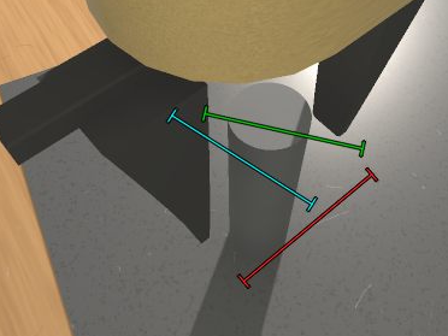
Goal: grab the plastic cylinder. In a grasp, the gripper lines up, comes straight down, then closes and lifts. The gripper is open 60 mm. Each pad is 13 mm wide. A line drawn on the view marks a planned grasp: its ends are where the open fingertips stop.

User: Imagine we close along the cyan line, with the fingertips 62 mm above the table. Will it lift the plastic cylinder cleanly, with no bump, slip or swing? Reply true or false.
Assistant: true
